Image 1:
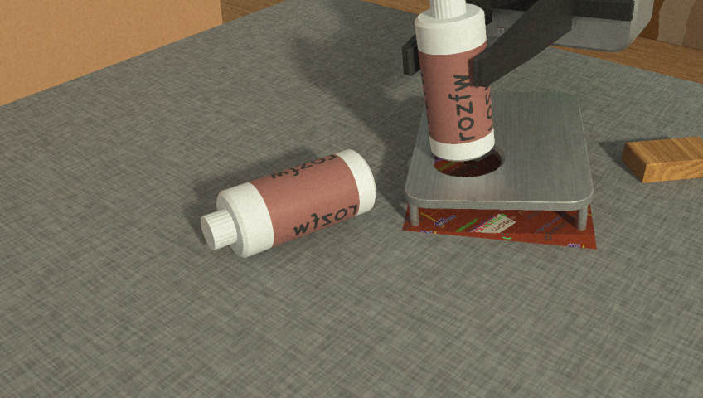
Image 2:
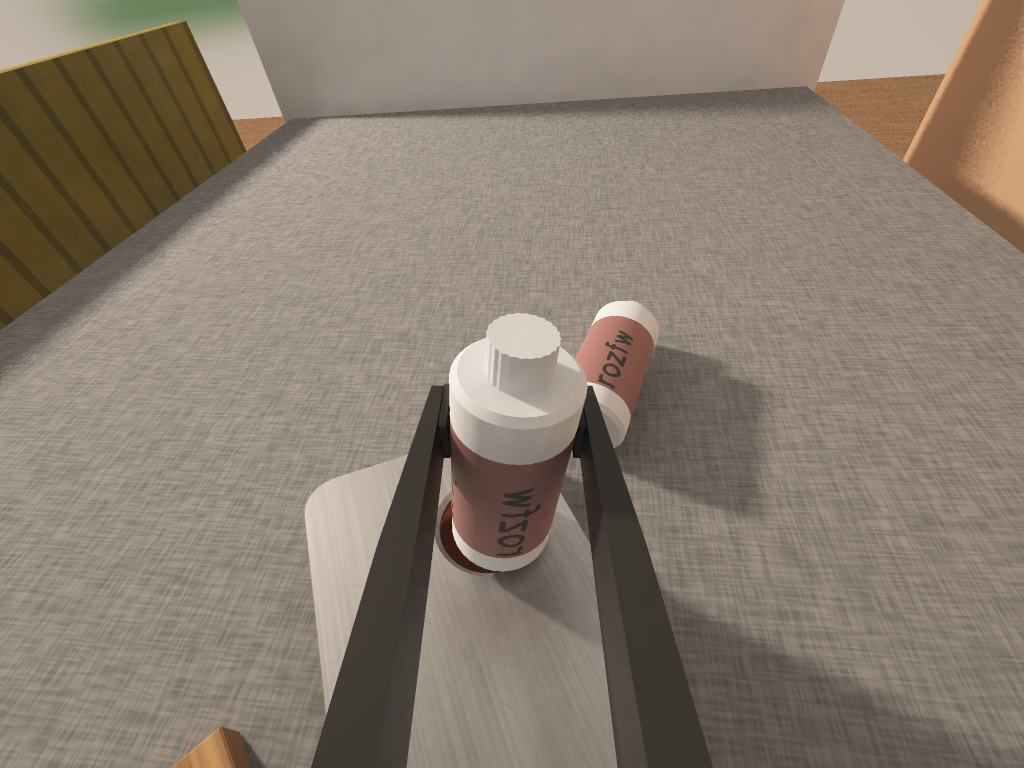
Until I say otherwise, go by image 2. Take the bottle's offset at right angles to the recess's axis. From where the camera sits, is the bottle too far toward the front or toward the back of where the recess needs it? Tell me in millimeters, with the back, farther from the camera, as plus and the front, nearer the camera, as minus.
-4.3 mm

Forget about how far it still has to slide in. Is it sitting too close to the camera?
Yes

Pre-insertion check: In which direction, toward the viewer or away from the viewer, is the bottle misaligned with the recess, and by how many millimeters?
Toward the viewer, 4.3 mm

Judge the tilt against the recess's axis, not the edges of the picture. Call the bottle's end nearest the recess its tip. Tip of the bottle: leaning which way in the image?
Left

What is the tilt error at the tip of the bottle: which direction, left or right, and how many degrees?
Left, 4°

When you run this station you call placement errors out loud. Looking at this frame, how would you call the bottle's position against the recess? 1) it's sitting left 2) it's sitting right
2

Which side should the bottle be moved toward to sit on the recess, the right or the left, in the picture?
left

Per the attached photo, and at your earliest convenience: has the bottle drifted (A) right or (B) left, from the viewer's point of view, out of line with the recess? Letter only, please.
A
